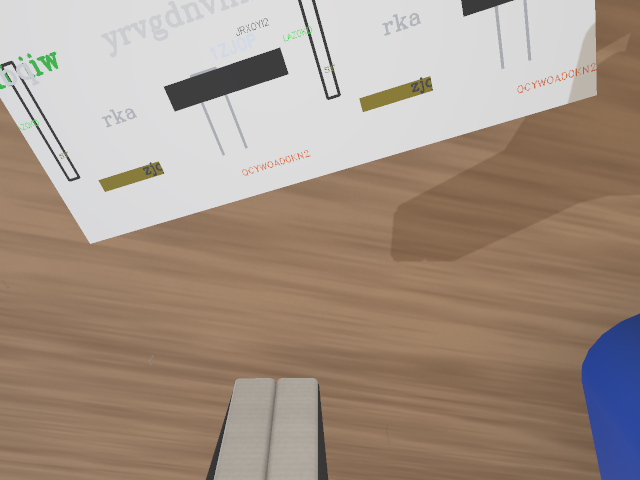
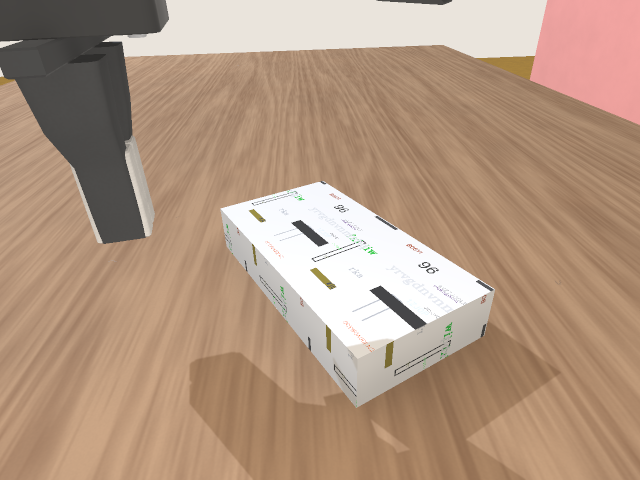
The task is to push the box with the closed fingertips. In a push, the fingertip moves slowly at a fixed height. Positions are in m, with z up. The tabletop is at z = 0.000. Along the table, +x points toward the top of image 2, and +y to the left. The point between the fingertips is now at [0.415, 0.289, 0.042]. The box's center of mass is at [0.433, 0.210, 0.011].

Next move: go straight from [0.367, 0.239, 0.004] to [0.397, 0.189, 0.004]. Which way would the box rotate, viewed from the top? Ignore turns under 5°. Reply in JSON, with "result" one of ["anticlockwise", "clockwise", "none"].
{"result": "anticlockwise"}
